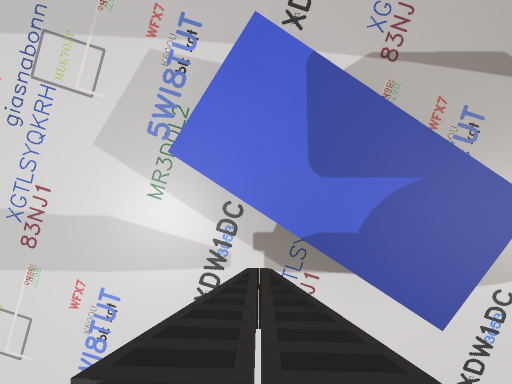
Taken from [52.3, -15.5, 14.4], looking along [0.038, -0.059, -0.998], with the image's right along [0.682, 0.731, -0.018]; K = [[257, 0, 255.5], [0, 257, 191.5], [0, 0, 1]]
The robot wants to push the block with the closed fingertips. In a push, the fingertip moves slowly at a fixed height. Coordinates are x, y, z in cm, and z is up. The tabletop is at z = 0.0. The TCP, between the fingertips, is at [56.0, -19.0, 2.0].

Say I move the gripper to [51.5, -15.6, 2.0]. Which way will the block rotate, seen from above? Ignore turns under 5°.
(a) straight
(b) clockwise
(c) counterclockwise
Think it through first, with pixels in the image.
The push goes from [259, 277] to [247, 162].
In the image, it goes mostly up.
The center of mass is at [332, 176].
The push's line passes left of the center of mass.
Pushing up, left of the center of mass, turns it clockwise.
Answer: b

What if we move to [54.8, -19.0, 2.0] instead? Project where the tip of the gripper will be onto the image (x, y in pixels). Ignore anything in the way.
[242, 259]

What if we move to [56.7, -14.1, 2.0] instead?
[344, 219]

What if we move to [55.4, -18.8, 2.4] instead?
[254, 269]
